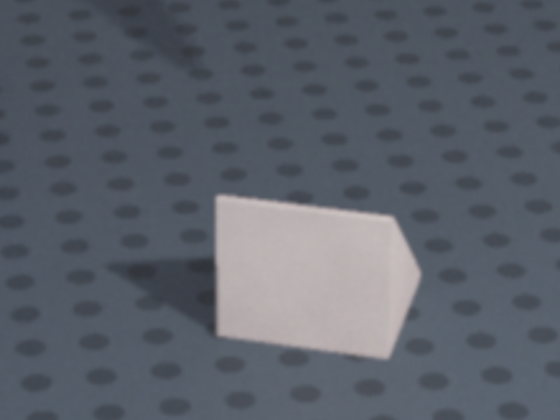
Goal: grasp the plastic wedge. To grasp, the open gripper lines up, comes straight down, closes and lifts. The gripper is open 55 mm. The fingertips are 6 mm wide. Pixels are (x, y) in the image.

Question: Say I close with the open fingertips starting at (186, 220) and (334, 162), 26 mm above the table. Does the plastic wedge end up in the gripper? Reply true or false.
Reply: false
